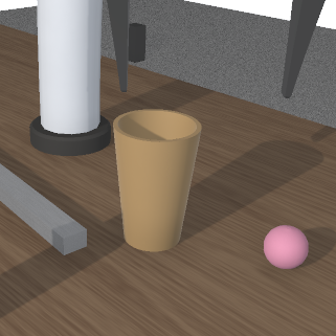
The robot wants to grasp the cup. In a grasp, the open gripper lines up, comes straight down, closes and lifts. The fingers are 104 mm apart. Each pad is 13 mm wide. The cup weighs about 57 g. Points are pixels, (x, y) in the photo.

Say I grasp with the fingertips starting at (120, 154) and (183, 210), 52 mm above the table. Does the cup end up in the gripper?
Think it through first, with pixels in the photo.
Way in: clear.
The fingers overlap it by 46 mm from their tips.
Width at the pads: 65 mm
Once gripped, the pads press on it head-on.
Weight: about 57 g
Center of mass: (154, 184), 4 mm horizontally from the middle of where it's gripped
The pads can hold that.
Answer: Yes
